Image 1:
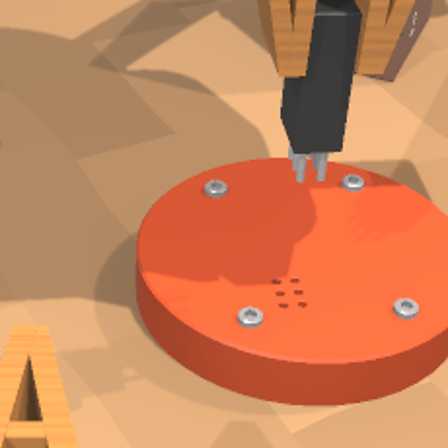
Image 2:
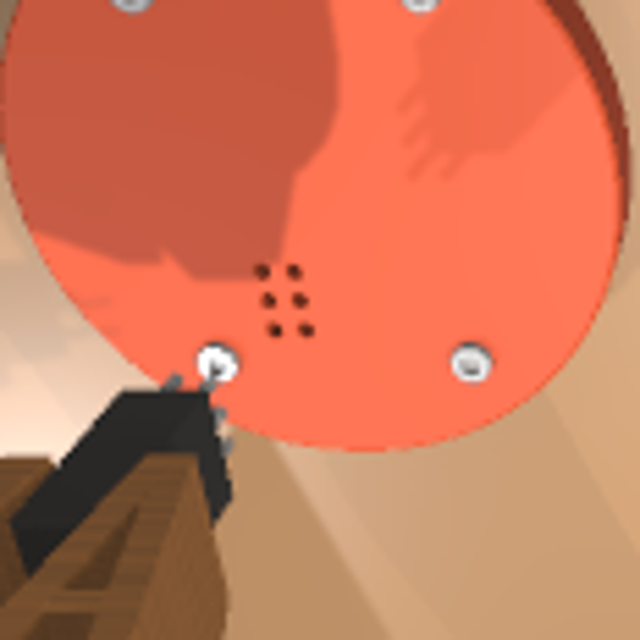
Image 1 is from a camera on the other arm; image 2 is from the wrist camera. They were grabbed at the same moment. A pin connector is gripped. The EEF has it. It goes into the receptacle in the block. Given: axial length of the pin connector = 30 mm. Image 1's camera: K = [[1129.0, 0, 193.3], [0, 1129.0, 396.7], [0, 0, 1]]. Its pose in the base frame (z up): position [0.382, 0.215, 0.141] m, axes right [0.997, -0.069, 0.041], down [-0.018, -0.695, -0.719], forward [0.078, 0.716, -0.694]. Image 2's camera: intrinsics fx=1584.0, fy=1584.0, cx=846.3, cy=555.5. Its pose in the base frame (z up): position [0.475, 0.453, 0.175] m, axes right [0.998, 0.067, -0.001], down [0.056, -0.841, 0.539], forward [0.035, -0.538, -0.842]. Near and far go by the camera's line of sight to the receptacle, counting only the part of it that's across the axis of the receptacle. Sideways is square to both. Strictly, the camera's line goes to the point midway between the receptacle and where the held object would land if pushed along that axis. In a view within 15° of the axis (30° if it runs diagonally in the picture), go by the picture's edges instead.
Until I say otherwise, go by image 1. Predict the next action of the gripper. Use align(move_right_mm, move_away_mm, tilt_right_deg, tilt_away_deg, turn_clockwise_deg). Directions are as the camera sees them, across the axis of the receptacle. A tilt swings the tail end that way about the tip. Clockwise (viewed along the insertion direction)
align(-0.2, -0.1, 0, 0, 0)
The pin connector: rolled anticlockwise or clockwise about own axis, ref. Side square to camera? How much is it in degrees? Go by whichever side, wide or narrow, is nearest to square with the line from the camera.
16 degrees anticlockwise
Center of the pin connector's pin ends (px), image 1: [306, 167]
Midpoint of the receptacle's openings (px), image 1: [289, 292]
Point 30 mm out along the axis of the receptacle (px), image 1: [307, 151]
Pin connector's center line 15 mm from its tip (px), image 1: [316, 87]
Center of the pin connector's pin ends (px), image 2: [203, 411]
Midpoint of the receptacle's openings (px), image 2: [283, 301]
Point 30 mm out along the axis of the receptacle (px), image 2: [189, 427]
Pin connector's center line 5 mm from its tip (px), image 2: [184, 436]
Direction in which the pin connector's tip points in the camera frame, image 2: [0.00, -0.54, 0.84]
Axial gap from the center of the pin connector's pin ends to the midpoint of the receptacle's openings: 27 mm
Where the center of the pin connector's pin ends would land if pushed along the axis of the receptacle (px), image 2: [285, 301]
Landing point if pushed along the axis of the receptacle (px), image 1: [290, 292]
